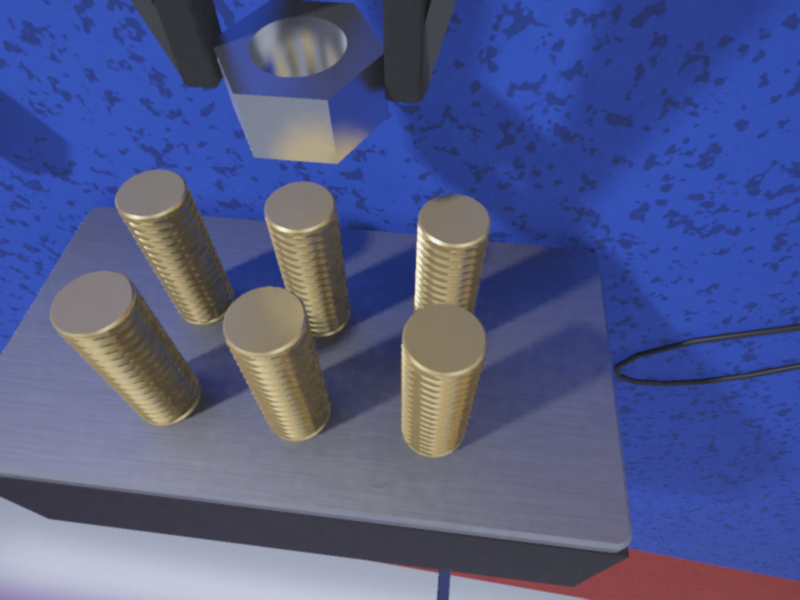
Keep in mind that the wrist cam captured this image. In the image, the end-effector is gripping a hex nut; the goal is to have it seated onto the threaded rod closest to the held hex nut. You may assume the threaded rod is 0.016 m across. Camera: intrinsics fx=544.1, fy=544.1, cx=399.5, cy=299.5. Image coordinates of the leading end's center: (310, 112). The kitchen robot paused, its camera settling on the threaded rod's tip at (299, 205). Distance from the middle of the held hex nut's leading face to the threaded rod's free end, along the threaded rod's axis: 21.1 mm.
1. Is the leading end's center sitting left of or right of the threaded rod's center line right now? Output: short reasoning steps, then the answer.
Leading end at (310, 112), threaded rod at (299, 205)
Gap along the axis ≈ 21.1 mm
Pushed straight on, it lands at (323, 194)
Its miss has a component of 25.2 px right
Scale that way ≈ 4.65 px/mm
Offset = 25.2 / 4.65 = 5.4 mm
Final answer: Right

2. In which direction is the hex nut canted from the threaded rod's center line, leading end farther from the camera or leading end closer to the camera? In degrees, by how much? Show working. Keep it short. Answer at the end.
Leading end at (310, 112)
10 mm back along its center line: (301, 64)
If it were straight, that would be at (302, 62)
The difference has a component of 2.2 px closer to the camera
At about 3.33 px/mm, that's 2.2 / 3.33 = 0.7 mm
Its tail end leans asin(0.7 / 10) = 4° that way, so its leading end points farther from the camera
Final answer: 4° farther

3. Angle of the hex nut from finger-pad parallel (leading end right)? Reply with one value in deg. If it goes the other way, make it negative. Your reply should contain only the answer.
0

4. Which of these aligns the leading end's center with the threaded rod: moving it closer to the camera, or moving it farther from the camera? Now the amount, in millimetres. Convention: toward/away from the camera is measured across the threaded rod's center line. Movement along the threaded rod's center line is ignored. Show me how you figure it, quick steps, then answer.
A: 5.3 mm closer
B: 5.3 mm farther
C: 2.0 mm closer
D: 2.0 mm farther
Leading end at (310, 112), threaded rod at (299, 205)
Gap along the axis ≈ 21.1 mm
Pushed straight on, it lands at (323, 194)
Its miss has a component of 6.4 px farther from the camera
Scale that way ≈ 3.27 px/mm
Offset = 6.4 / 3.27 = 2.0 mm
Final answer: C
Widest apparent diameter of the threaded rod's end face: 68 px
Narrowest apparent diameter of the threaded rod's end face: 48 px
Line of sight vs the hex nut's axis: 51°
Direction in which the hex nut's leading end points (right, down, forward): [0.01, 0.51, 0.86]
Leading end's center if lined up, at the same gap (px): (282, 122)
